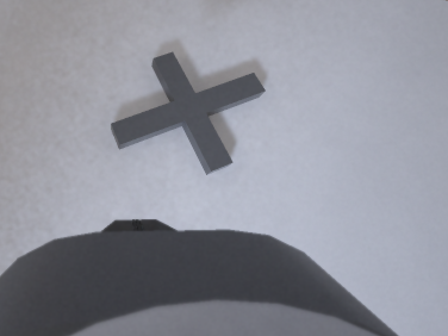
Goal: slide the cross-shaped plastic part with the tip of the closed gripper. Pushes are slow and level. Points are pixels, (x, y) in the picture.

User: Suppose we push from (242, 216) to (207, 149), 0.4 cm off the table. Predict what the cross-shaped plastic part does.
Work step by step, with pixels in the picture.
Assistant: In the picture, it goes mostly up.
The center of mass is at (188, 109).
The push's line passes through the center of mass.
Pushing up, through the center of mass, slides it with almost no turn.
Answer: It slides along with almost no turn.
